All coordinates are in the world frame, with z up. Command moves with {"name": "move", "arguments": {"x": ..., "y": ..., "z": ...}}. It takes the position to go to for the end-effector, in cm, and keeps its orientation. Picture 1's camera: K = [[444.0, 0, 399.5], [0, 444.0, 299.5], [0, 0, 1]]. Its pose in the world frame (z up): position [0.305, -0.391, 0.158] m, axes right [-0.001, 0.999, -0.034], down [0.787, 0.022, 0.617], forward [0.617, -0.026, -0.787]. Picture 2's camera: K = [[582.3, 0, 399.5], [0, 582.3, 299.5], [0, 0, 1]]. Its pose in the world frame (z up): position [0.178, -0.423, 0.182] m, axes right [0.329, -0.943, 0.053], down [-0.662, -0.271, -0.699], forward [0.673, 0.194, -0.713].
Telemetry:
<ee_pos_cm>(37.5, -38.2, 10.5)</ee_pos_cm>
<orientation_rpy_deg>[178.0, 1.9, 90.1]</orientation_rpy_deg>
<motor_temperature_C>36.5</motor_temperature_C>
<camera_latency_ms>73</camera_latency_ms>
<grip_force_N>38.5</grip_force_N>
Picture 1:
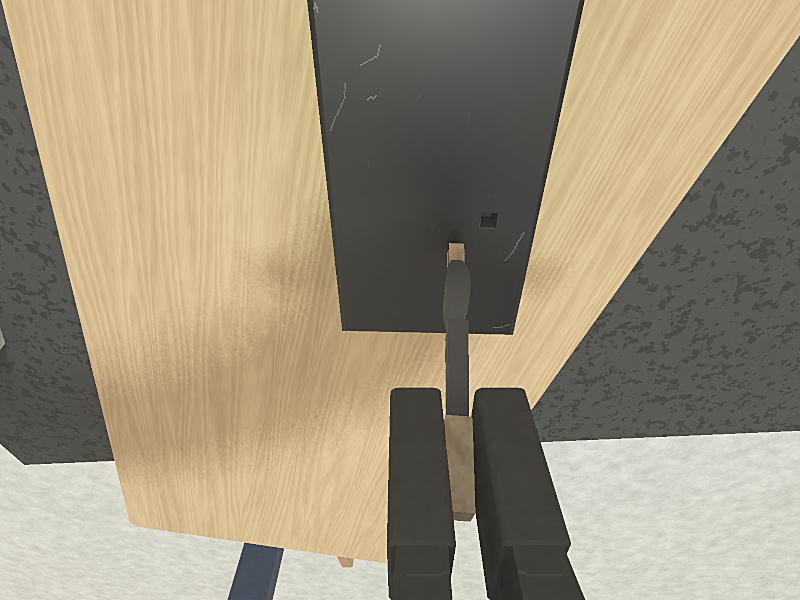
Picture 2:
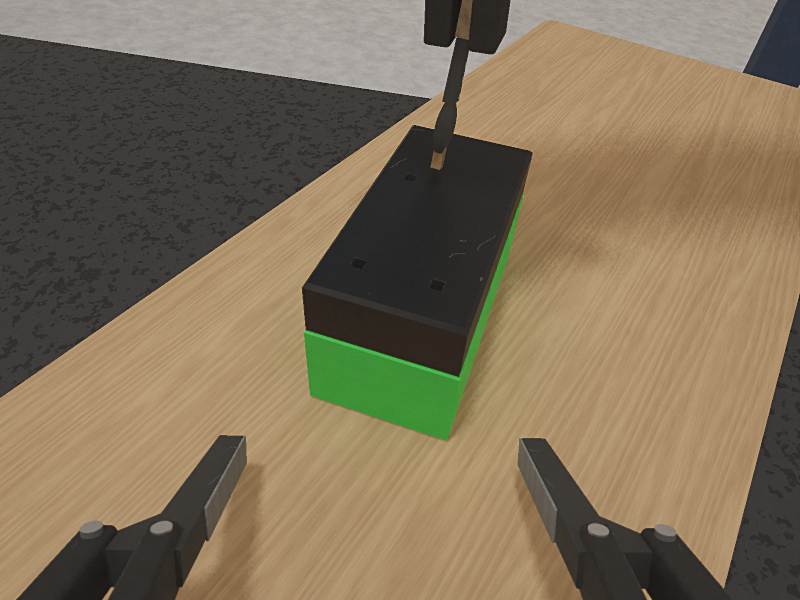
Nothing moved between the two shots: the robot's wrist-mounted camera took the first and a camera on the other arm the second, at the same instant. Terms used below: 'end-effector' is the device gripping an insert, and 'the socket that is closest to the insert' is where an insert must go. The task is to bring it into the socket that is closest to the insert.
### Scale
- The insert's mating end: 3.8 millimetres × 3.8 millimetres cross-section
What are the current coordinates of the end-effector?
(37.5, -38.2, 10.5)

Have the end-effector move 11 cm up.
{"name": "move", "arguments": {"x": 37.5, "y": -38.2, "z": 21.5}}
